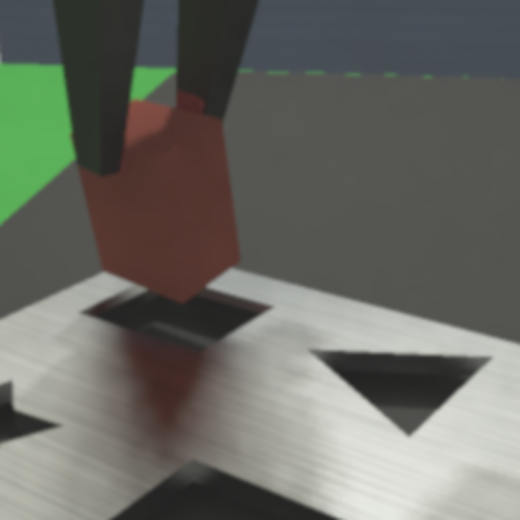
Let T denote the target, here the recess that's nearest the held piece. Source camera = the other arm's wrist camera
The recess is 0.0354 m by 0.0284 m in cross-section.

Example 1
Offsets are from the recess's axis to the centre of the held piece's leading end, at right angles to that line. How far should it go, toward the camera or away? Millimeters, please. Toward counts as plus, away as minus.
+7.5 mm

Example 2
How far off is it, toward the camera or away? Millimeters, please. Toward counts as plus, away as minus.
-7.5 mm

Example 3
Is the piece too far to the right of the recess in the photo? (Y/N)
N

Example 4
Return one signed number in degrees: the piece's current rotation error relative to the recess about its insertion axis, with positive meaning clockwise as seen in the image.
6

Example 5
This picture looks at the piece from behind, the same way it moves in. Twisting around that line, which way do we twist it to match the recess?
Counterclockwise.

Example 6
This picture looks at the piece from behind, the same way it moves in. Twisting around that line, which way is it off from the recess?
Clockwise.

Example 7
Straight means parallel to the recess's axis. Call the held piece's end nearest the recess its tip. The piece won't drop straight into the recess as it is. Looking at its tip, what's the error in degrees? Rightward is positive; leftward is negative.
+7°

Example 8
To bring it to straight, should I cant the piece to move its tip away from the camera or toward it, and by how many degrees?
Tip toward the camera, 10°

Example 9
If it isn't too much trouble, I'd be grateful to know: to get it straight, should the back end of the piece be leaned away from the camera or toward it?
Away

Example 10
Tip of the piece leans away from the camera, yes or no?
Yes
